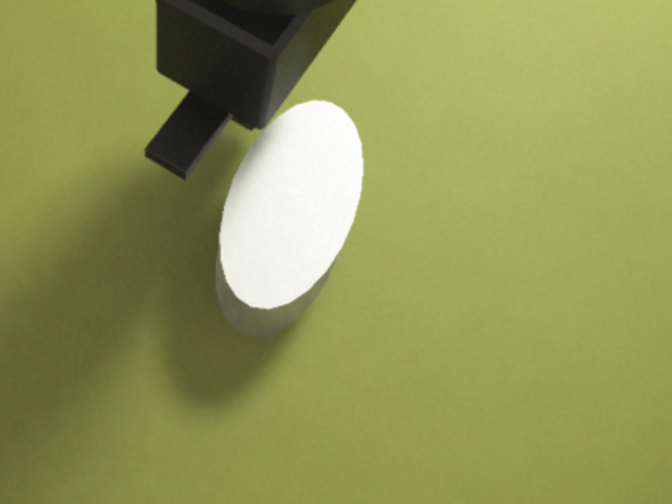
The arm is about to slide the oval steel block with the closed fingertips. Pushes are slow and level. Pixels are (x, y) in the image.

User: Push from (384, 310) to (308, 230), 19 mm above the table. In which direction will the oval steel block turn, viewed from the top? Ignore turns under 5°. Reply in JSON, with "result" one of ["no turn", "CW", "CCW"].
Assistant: {"result": "no turn"}
